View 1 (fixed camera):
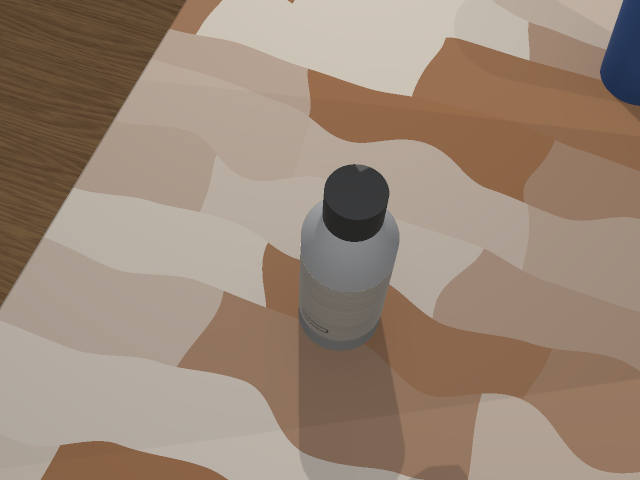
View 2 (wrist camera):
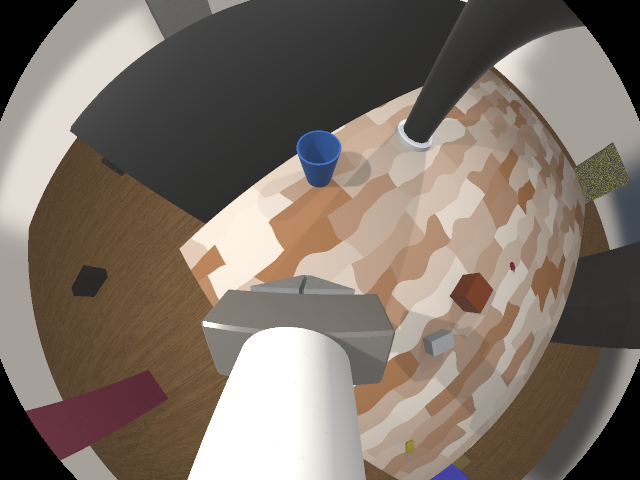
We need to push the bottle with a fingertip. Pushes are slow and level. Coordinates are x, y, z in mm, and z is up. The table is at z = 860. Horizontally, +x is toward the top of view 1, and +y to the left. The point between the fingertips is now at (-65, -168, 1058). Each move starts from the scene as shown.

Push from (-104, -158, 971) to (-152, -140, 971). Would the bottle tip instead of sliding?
Yes.

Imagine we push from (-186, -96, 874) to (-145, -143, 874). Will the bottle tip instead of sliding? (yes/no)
no

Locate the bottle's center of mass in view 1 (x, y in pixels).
(345, 268)

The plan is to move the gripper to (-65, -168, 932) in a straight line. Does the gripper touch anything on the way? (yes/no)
no

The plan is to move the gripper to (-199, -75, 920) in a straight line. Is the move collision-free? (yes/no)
yes
